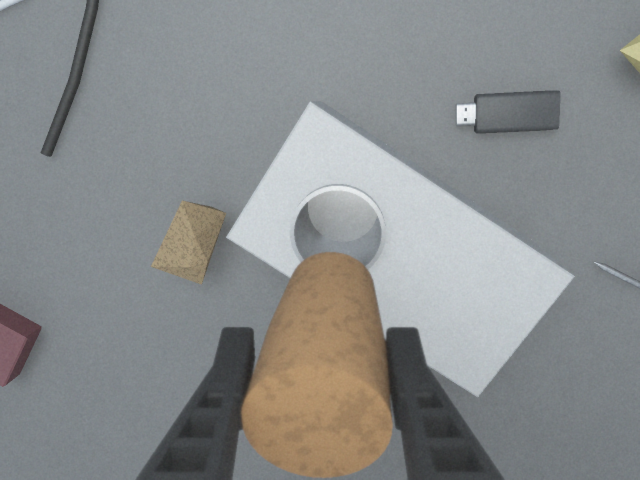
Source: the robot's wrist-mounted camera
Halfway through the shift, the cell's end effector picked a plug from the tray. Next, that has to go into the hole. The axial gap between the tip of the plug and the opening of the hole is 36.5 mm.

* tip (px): (331, 288)
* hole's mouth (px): (337, 233)
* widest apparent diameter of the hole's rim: 87 px
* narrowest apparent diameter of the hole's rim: 85 px
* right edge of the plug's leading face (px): (374, 290)
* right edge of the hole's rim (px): (381, 234)
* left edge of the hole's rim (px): (294, 233)
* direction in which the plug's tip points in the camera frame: [0.08, -0.47, 0.88]
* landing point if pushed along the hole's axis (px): (338, 251)
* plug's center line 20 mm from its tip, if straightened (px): (326, 318)
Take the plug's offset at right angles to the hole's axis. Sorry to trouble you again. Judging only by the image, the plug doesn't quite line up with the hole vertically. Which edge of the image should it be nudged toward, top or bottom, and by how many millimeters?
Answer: Top, 5.7 mm
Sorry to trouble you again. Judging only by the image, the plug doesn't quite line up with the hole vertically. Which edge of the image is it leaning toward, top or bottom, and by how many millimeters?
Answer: Bottom, 5.7 mm
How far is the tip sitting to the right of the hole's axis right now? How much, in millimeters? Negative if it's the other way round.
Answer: +0.3
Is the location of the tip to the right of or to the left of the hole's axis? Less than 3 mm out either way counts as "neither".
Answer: neither
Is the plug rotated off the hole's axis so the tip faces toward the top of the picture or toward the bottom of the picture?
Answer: up
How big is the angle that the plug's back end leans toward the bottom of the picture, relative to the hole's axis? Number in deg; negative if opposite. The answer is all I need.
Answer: +15
